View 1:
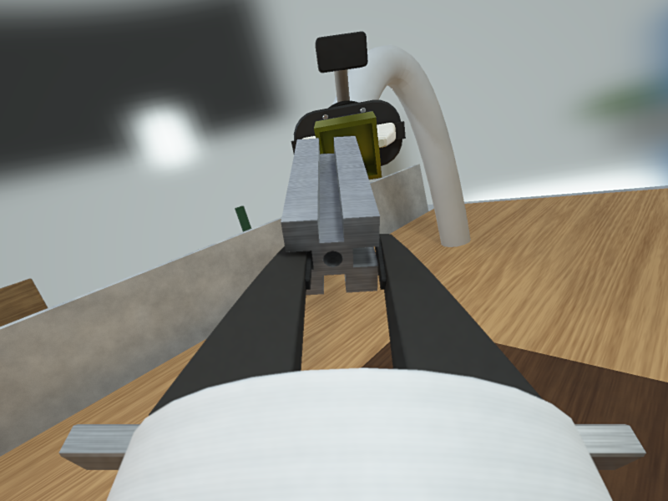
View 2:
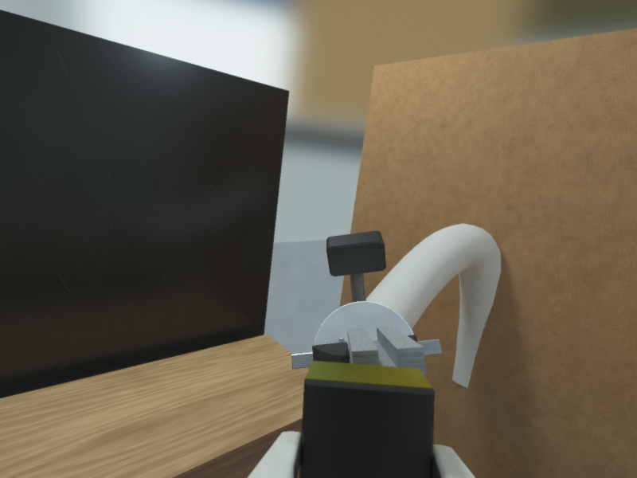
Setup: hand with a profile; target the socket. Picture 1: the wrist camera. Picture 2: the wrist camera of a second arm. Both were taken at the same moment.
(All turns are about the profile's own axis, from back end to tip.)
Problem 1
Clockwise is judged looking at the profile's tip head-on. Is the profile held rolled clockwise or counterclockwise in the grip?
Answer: Clockwise
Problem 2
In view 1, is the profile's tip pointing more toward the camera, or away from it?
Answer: Away
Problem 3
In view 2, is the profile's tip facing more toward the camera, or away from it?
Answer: Toward
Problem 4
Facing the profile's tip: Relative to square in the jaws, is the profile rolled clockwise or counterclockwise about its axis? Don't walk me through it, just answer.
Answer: Clockwise
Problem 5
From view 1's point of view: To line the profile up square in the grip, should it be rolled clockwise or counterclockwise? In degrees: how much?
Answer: 3 degrees clockwise
